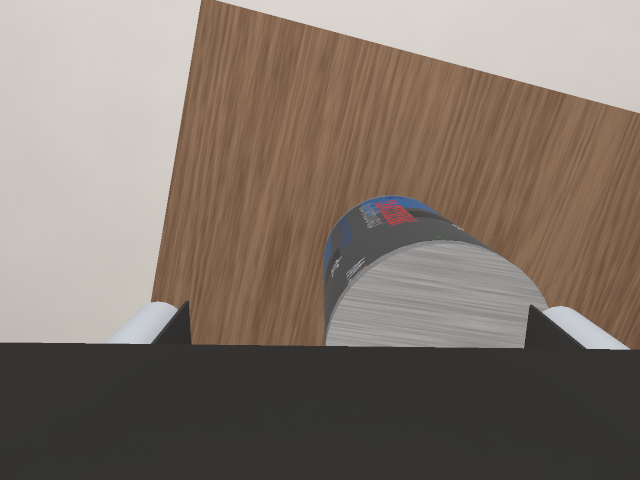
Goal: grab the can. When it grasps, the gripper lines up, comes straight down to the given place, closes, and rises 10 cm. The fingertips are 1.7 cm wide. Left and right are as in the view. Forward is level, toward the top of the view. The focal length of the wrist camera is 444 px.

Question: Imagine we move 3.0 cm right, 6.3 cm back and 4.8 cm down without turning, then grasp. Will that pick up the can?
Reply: No.

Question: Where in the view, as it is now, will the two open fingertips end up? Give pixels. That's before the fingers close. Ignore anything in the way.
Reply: (311, 425) and (529, 427)

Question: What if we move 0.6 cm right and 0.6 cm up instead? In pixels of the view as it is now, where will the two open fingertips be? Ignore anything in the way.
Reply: (207, 342) and (560, 346)

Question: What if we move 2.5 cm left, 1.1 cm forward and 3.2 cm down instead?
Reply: (139, 258) and (407, 261)

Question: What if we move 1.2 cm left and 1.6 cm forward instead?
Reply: (140, 274) and (486, 278)
